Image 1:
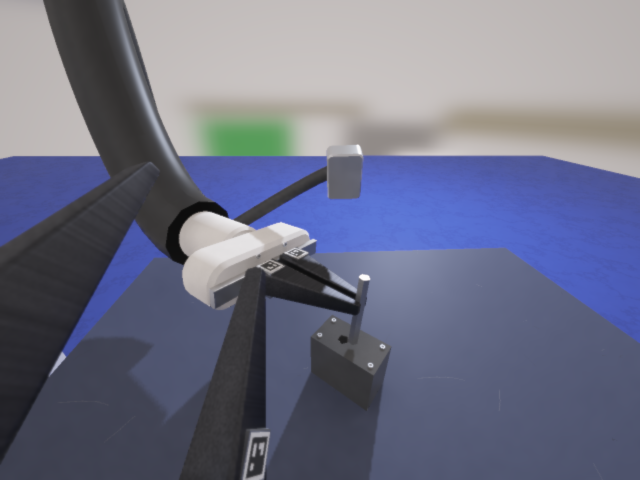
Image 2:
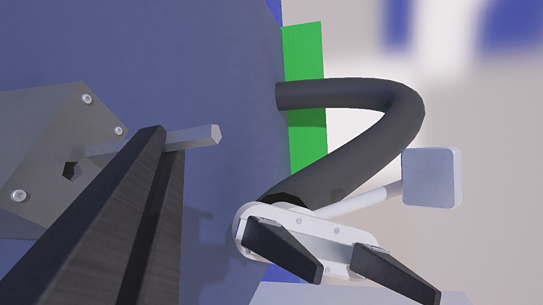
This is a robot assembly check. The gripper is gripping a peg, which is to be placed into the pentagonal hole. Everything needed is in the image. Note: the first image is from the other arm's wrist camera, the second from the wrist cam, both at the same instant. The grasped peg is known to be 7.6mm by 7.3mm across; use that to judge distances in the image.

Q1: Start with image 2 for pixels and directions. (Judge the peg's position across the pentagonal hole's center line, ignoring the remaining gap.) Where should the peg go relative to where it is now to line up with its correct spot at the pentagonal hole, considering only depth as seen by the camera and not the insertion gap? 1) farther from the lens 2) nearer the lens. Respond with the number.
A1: 2

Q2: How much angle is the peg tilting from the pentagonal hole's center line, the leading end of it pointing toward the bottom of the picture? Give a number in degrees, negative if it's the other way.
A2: 4

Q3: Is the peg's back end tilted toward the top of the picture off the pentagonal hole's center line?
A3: Yes

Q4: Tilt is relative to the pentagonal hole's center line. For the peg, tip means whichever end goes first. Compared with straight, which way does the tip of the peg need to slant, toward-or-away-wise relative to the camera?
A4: Toward the camera

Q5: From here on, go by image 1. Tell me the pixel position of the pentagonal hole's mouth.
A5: [343, 339]

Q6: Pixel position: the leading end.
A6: [352, 341]

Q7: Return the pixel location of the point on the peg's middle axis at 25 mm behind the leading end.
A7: [357, 317]

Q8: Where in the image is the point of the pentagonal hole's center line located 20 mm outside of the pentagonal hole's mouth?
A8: [344, 322]

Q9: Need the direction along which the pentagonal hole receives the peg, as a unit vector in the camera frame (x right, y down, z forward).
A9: [-0.01, 0.86, 0.51]

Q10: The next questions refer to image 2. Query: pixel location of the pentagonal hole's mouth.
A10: [73, 171]

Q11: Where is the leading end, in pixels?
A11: [93, 153]

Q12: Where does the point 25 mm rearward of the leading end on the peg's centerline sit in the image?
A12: [138, 146]

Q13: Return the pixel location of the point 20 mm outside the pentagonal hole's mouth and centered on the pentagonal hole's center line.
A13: [114, 169]

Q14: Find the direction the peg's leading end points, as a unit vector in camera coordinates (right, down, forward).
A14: [-0.94, 0.12, 0.31]

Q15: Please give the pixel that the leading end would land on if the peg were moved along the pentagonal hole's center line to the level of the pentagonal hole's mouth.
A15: [85, 154]

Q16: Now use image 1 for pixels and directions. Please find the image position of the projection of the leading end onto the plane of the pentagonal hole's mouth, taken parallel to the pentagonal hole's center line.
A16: [352, 345]
